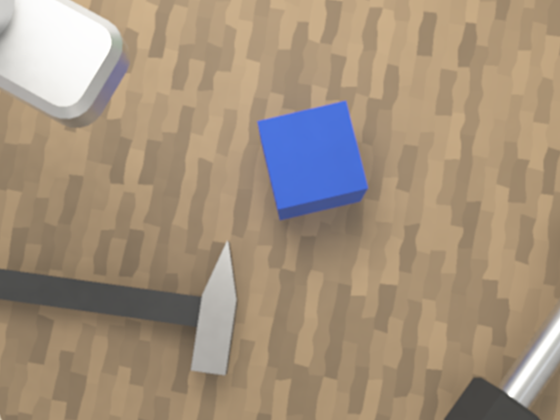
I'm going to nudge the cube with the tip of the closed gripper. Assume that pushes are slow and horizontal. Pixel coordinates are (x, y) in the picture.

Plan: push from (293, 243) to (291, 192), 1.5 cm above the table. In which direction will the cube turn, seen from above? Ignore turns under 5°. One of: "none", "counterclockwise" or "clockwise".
clockwise
